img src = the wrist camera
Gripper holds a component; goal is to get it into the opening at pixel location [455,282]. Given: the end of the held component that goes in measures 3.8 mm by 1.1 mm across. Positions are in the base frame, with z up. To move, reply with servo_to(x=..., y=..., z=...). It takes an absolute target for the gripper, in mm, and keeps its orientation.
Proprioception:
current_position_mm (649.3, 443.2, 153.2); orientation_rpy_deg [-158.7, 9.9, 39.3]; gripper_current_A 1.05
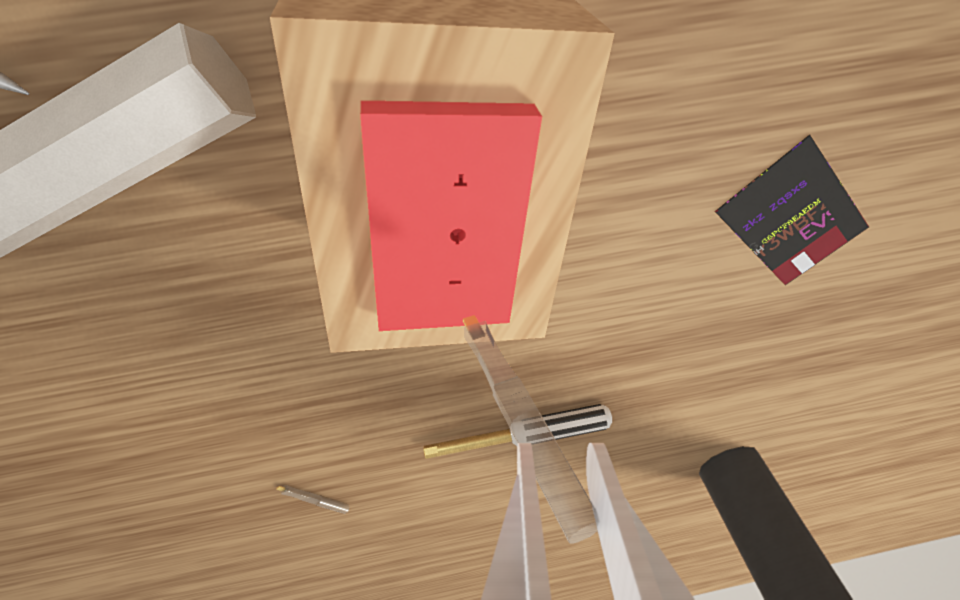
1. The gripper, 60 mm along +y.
servo_to(x=649.3, y=503.2, z=153.2)
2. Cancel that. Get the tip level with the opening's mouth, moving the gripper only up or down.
servo_to(x=649.3, y=443.2, z=128.8)
